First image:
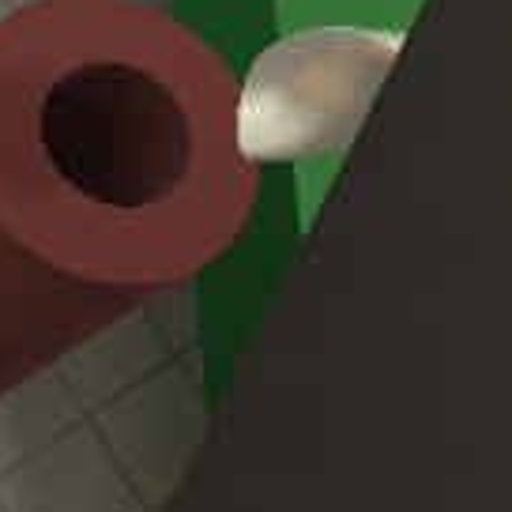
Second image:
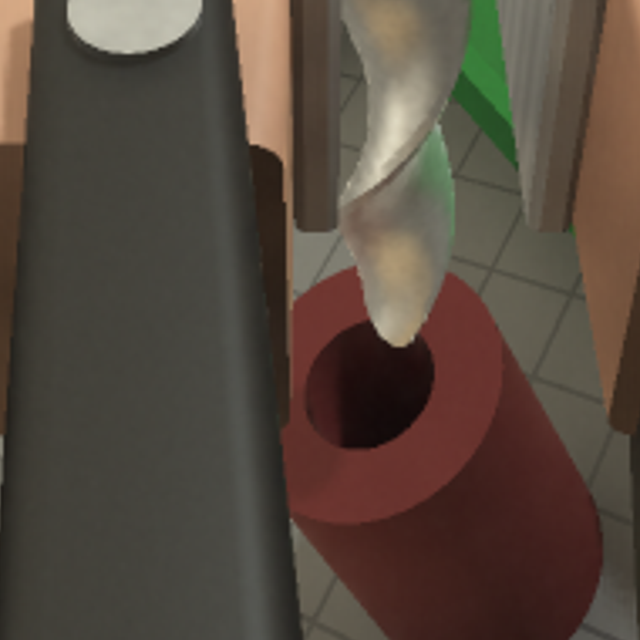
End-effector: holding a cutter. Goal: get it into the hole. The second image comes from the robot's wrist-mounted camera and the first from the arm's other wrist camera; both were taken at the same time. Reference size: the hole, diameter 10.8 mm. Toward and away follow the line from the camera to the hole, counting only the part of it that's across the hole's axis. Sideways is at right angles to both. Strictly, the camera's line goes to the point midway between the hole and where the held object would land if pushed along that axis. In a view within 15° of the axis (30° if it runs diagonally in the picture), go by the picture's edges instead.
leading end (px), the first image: [259, 104]
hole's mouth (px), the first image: [119, 133]
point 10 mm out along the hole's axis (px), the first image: [206, 69]
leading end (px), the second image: [389, 296]
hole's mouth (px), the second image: [368, 382]
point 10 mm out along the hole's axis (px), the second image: [320, 311]
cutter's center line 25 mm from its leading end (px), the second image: [400, 61]
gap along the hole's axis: 9 mm
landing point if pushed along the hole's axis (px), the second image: [427, 357]
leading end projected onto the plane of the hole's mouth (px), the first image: [185, 156]

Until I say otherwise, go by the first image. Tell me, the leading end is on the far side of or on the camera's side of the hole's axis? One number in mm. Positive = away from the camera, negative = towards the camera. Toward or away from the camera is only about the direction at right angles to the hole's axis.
3

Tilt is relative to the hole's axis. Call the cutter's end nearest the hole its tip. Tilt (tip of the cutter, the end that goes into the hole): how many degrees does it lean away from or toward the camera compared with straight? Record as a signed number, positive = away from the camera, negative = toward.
-10°

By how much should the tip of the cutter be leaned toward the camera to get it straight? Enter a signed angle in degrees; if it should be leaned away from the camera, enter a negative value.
-10°

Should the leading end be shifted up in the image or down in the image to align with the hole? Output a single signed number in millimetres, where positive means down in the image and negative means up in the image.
-4

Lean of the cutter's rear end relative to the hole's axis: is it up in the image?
no

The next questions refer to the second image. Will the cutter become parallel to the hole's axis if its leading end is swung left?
no

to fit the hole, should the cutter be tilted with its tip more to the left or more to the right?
right
